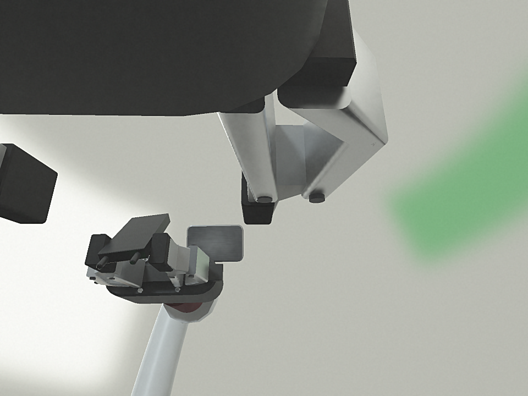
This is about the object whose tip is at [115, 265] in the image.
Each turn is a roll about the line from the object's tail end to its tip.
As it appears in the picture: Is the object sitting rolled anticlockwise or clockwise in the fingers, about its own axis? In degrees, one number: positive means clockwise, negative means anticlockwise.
-7
